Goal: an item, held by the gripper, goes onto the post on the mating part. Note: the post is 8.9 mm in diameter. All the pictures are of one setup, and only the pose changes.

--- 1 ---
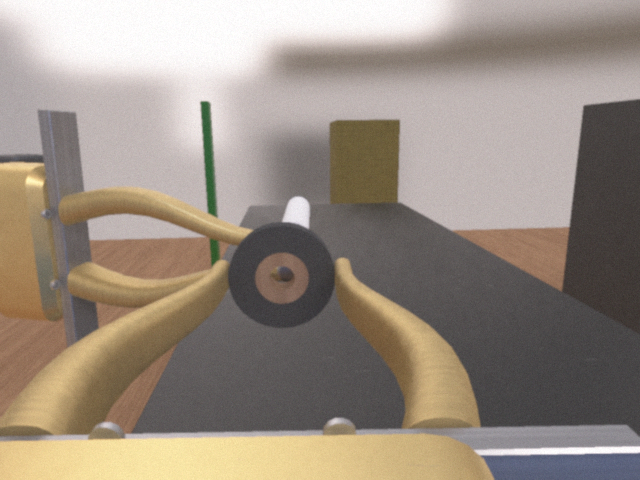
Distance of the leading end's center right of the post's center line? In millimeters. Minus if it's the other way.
-2.0
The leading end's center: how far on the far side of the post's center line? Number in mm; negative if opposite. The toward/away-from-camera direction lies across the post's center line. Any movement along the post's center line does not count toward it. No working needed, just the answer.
-1.1
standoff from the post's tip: 3.6 mm

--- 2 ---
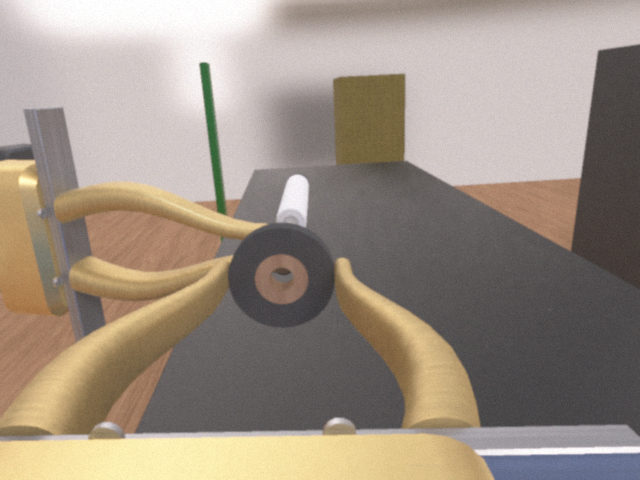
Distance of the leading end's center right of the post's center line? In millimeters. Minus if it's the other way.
0.4
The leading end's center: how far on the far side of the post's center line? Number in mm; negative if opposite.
-0.1
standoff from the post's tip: 4.9 mm

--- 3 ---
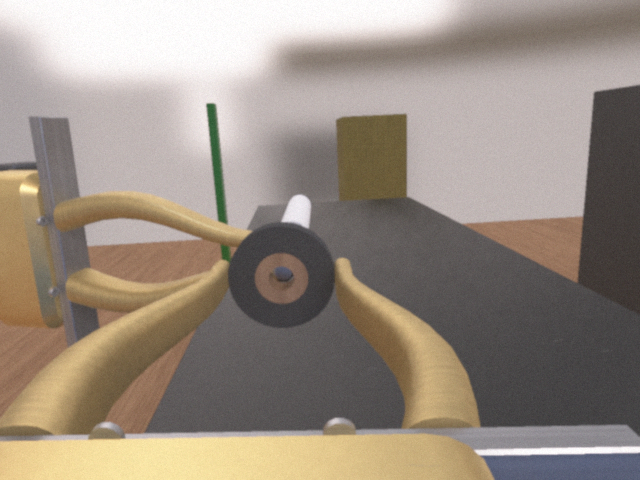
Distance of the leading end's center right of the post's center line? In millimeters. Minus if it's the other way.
-0.1
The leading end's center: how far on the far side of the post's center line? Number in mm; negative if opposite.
-0.4
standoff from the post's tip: 0.3 mm
